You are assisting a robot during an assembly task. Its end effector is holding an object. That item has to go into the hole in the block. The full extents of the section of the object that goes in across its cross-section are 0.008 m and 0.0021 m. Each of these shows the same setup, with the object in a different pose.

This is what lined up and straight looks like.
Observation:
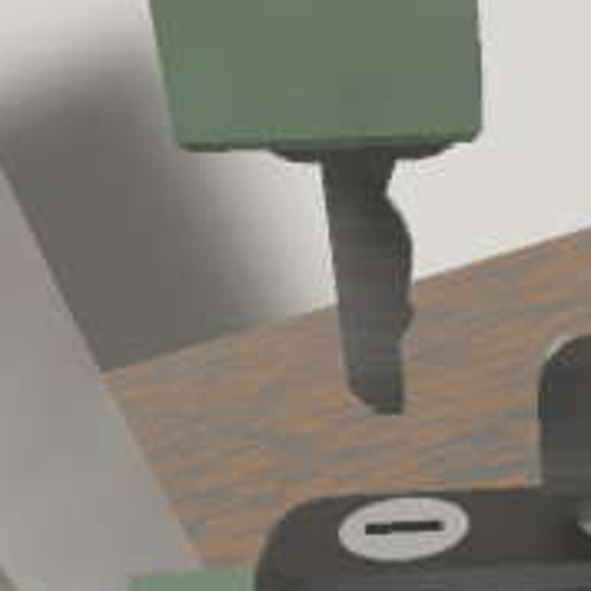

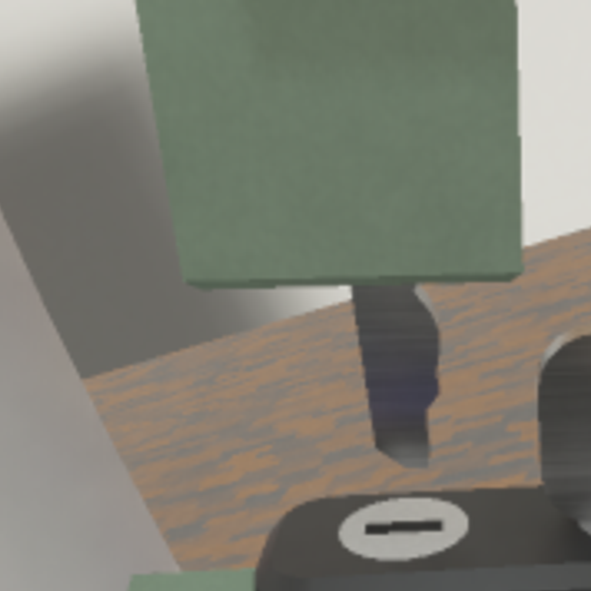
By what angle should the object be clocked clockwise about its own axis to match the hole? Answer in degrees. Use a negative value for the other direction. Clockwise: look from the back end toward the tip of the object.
0.4

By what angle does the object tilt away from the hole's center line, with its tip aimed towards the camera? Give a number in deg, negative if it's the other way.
-18.2

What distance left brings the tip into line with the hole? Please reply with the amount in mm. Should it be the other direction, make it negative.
2.1
